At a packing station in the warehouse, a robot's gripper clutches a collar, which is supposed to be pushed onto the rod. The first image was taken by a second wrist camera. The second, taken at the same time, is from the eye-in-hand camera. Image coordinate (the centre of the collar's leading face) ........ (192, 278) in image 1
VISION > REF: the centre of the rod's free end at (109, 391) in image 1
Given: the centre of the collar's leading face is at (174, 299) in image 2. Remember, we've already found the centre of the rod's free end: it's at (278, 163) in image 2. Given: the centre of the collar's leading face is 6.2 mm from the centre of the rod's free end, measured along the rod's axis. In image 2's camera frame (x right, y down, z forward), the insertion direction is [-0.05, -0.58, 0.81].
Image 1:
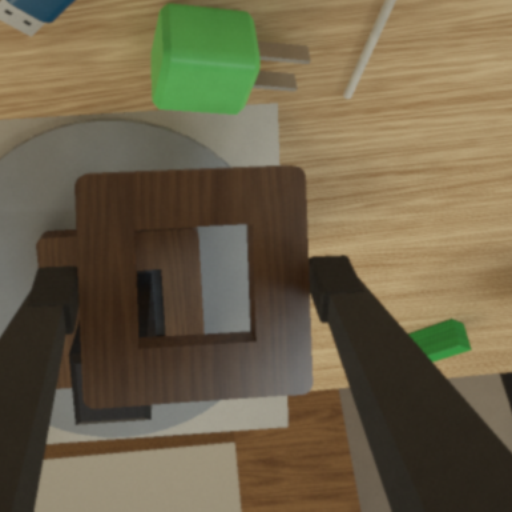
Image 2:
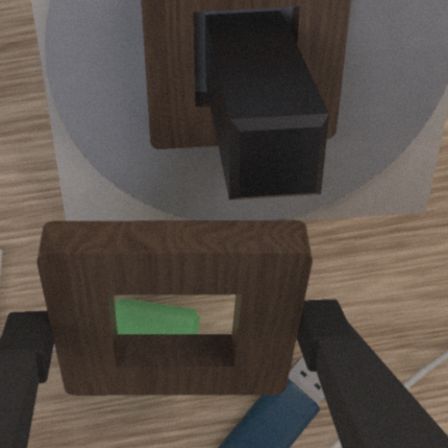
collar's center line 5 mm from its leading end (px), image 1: (194, 282)
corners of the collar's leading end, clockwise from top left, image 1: (77, 173), (296, 164), (304, 380), (86, 394)
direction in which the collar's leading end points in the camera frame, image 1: [-0.08, -0.02, 1.00]
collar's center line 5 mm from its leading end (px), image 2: (174, 317)
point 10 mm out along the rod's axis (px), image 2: (287, 189)
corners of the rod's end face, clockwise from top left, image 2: (240, 131), (321, 126), (315, 193), (238, 197)
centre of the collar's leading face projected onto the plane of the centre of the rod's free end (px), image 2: (173, 282)
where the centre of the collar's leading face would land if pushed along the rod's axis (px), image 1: (191, 270)
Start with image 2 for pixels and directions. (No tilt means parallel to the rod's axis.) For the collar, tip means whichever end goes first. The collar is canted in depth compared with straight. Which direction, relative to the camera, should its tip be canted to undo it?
Away from the camera
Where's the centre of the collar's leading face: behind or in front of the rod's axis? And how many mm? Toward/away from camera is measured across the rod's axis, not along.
behind, 30 mm
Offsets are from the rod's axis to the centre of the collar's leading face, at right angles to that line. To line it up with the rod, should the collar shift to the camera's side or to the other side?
the camera's side
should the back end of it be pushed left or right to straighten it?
right
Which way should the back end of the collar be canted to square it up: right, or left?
It should be canted right.
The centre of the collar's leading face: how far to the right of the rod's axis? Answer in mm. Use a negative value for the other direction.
-30
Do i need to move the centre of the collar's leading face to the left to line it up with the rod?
no
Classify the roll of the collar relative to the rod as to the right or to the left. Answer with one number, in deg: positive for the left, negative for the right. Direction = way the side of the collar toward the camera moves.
-1.6
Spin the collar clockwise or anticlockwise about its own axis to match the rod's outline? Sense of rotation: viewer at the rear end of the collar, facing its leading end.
anticlockwise
